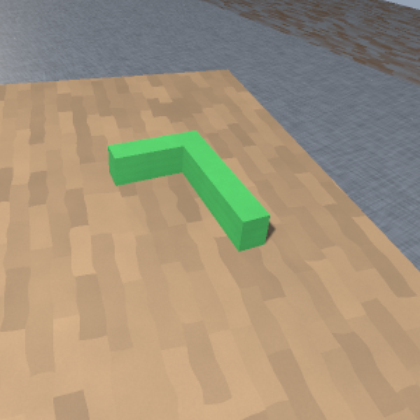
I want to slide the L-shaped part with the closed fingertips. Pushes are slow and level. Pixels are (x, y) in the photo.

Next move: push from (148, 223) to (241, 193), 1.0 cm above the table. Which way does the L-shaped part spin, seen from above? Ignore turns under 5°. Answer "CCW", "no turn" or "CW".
CCW
